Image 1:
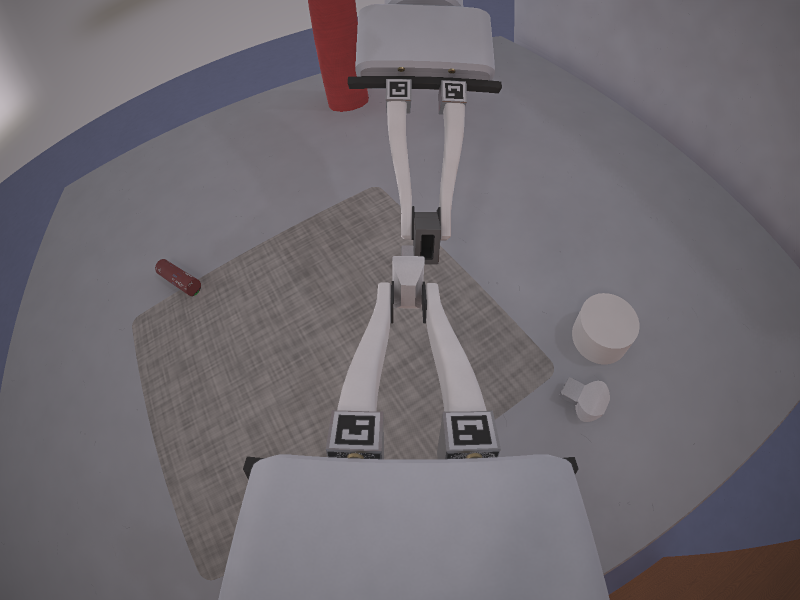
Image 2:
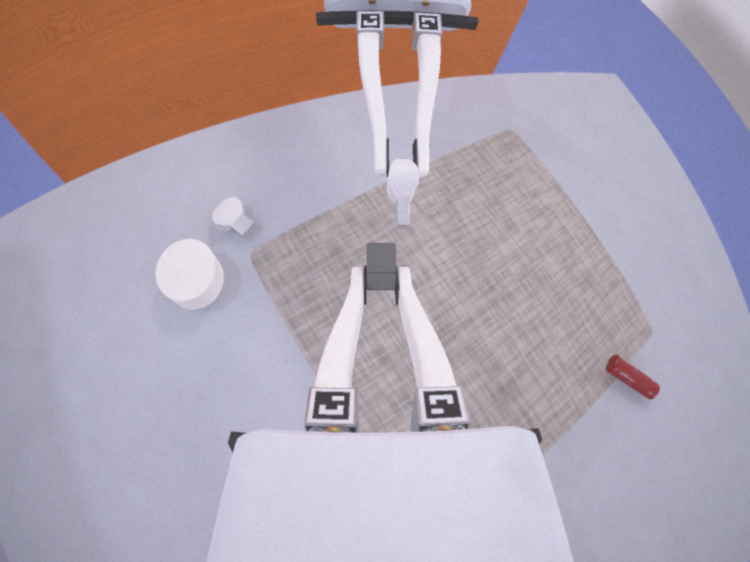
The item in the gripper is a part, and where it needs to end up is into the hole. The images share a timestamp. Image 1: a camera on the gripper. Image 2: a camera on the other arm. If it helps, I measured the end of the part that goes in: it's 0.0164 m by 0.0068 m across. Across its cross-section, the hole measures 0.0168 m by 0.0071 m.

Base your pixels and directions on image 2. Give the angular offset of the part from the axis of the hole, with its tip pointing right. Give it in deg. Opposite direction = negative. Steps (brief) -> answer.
Tip at (402, 226)
30 mm back along its center line: (401, 176)
If it were straight, that would be at (401, 176)
The difference has a component of 0.0 px left
At about 1.73 px/mm, that's 0.0 / 1.73 = 0.0 mm
Its rear end leans asin(0.0 / 30) = 0° that way
Answer: 0
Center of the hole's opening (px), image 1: (427, 247)
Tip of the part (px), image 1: (407, 256)
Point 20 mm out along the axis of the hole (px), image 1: (429, 264)
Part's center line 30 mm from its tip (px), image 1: (407, 286)
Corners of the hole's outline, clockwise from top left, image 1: (422, 235), (433, 235), (432, 258), (420, 258)
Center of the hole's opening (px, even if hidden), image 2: (380, 245)
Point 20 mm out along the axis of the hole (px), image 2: (380, 210)
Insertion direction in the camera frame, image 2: [0.00, 1.00, -0.03]
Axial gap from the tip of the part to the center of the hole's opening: 10.6 mm
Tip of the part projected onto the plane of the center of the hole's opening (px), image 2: (402, 245)
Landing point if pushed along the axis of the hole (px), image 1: (406, 247)
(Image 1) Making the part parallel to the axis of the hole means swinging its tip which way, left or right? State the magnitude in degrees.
0 degrees
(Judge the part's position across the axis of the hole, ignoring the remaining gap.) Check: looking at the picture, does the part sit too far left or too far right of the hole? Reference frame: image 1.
Too far left
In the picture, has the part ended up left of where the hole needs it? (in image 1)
Yes
